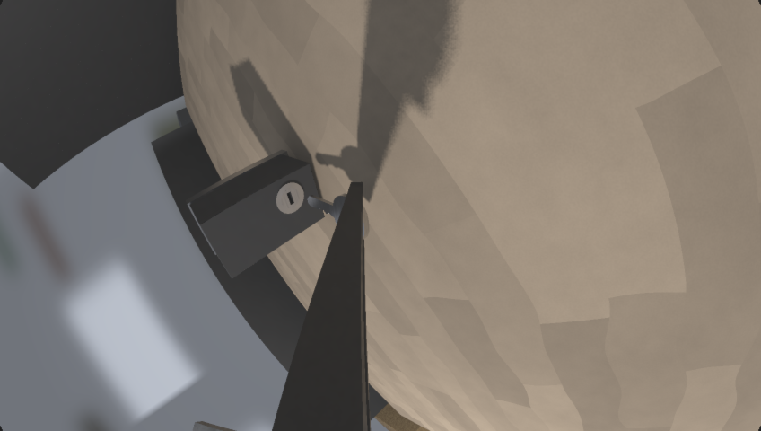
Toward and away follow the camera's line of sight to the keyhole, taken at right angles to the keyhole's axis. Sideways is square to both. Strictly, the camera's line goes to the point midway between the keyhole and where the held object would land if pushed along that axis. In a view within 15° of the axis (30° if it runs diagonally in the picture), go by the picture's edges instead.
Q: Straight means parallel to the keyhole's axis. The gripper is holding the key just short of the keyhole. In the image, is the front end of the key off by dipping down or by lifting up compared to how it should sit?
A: down
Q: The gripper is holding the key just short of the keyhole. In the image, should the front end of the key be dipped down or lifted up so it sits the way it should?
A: up
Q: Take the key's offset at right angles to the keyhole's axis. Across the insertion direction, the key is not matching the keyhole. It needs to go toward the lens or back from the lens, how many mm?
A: Toward the lens, 3.1 mm.
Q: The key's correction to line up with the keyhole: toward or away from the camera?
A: Toward
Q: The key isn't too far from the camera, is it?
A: Yes, it is.
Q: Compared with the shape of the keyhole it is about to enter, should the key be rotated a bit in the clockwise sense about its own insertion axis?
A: No
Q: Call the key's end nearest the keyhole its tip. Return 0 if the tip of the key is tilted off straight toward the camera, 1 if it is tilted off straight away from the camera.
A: 1
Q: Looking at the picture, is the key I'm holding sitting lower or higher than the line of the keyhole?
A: higher
